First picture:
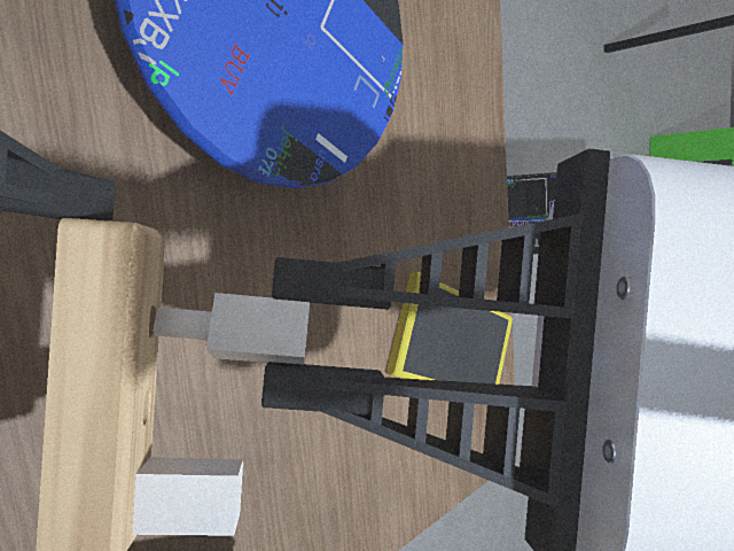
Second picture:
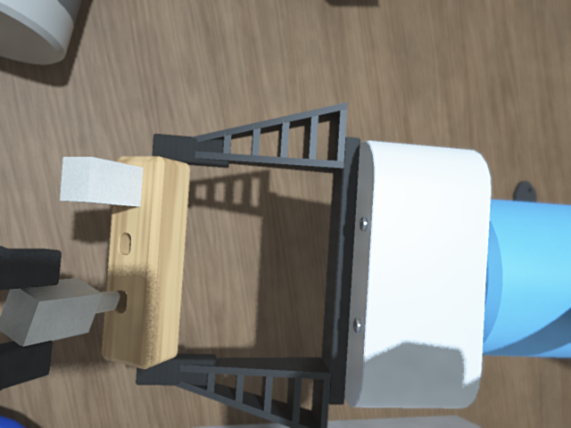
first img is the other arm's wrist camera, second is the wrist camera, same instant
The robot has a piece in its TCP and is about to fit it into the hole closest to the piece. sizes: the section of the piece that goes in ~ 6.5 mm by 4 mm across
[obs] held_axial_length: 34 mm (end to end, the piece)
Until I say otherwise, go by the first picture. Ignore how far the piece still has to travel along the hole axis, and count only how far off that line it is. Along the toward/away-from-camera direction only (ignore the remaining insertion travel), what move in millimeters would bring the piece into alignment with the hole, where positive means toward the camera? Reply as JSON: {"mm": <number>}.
{"mm": 3}

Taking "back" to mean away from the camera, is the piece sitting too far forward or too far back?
too far back

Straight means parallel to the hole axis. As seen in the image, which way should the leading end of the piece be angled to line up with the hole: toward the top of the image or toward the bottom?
bottom
